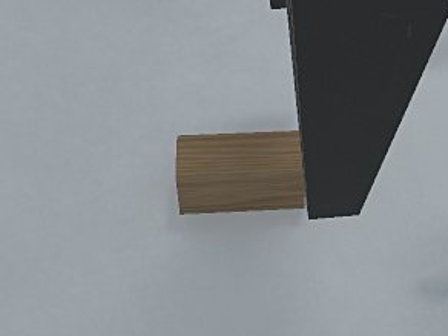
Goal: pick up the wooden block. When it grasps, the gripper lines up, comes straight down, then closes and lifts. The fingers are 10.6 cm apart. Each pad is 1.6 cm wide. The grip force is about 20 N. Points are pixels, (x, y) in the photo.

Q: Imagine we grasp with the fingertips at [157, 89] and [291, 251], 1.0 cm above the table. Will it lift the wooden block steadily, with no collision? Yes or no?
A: Yes
